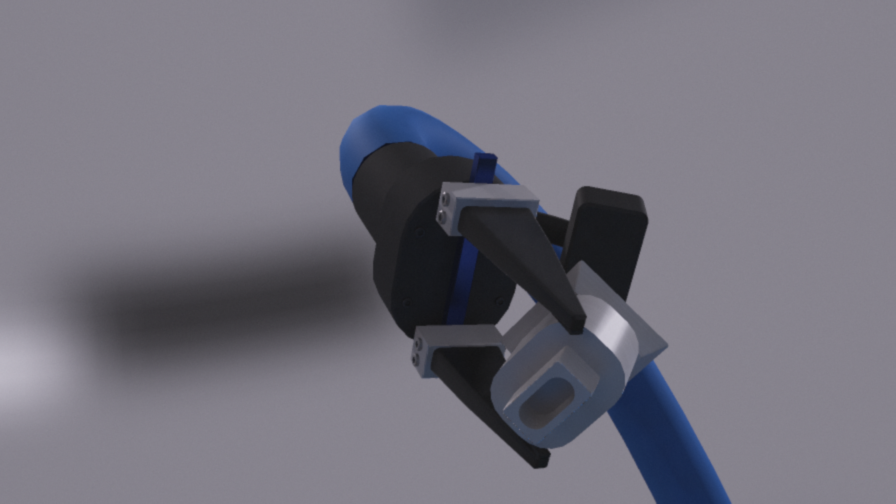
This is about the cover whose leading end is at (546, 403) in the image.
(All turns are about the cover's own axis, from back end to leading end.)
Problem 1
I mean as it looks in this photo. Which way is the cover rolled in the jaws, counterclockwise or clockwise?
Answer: clockwise

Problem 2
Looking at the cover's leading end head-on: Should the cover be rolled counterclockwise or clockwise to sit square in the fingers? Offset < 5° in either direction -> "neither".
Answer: counterclockwise

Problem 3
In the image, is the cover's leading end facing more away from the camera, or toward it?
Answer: toward
